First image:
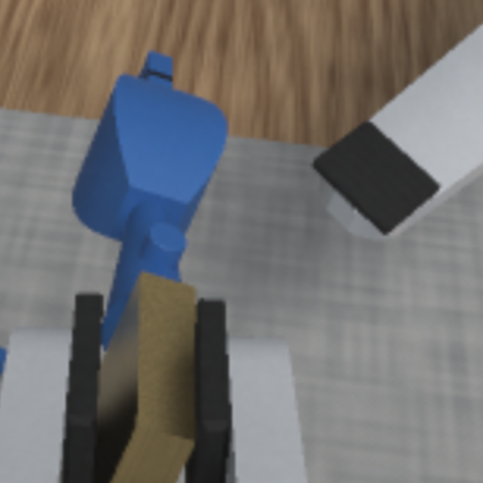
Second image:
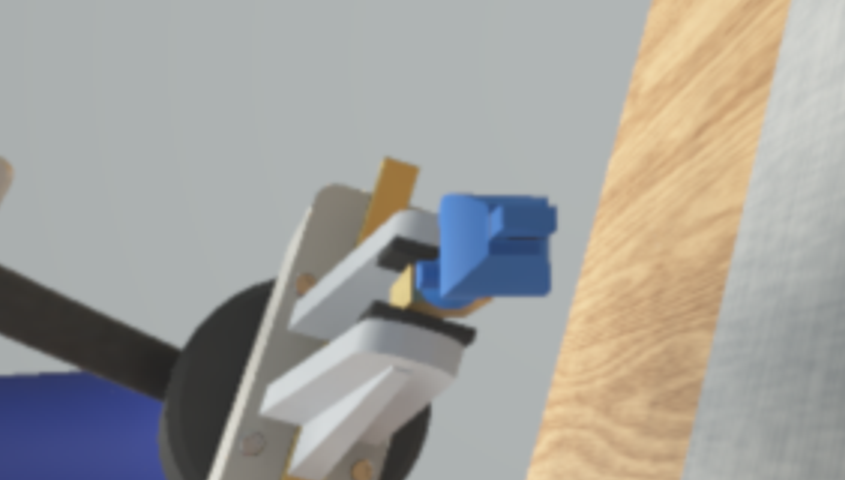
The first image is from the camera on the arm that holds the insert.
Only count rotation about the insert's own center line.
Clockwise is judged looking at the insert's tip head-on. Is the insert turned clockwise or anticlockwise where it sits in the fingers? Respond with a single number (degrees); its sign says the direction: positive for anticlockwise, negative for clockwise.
16
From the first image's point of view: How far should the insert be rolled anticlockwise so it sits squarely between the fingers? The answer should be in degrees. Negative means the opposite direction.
16
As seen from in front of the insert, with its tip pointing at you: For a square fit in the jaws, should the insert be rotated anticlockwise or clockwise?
Clockwise
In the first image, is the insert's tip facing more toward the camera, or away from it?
Away
